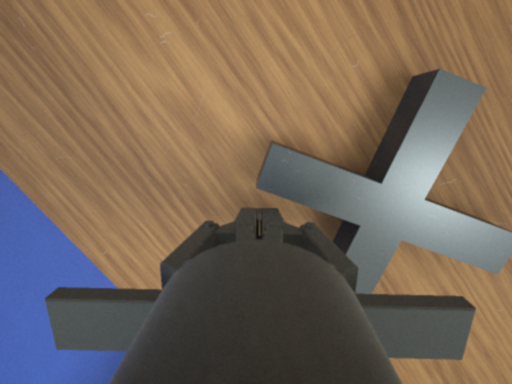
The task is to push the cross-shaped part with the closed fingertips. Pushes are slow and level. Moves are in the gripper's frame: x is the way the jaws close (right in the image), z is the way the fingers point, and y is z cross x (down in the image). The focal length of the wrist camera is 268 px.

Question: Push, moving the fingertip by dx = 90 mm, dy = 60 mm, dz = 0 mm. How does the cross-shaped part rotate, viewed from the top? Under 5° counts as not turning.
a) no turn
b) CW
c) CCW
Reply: c

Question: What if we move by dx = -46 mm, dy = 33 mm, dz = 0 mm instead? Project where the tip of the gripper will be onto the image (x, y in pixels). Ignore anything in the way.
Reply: (178, 275)
